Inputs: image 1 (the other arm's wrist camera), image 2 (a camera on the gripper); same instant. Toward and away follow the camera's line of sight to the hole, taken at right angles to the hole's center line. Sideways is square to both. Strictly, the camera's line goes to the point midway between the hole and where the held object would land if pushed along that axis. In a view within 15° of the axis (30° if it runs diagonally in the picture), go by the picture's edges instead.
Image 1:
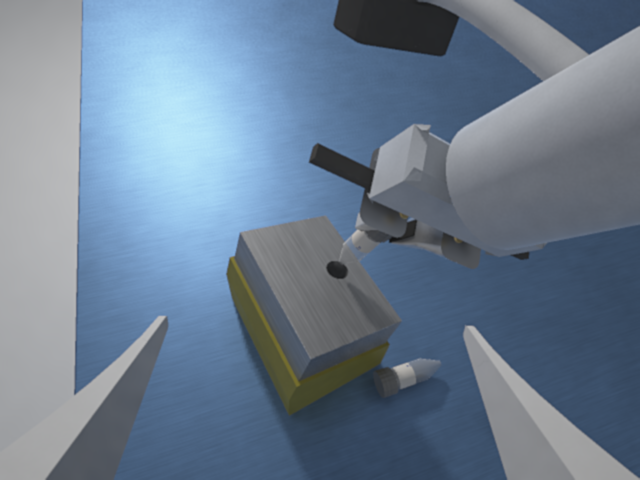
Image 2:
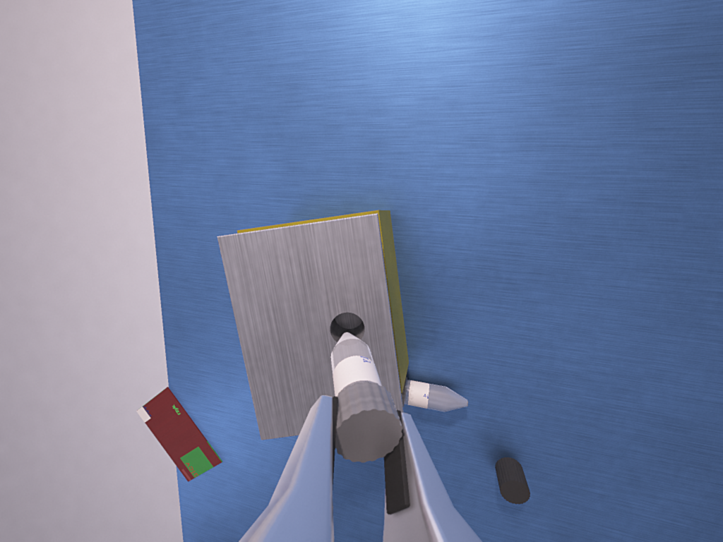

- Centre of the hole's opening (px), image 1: (337, 269)
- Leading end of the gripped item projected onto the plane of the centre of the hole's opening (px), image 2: (347, 329)

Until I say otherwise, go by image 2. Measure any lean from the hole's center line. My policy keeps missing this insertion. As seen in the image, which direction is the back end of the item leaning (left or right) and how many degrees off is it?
Right, 10.6 degrees

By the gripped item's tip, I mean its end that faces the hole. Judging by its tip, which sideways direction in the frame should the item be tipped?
Right
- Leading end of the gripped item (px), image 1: (341, 261)
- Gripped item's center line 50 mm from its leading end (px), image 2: (367, 434)
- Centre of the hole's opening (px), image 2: (347, 329)

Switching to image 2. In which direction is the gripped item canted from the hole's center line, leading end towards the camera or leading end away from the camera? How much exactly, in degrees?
Towards, 9.9°
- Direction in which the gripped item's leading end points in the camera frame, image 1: [-0.50, 0.53, 0.69]
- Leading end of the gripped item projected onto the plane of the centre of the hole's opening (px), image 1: (337, 269)
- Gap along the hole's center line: 9 mm
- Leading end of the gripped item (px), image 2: (346, 336)

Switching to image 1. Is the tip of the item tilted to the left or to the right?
The tip is tilted to the left.

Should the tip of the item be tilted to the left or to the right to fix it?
The tip should be tilted to the right.
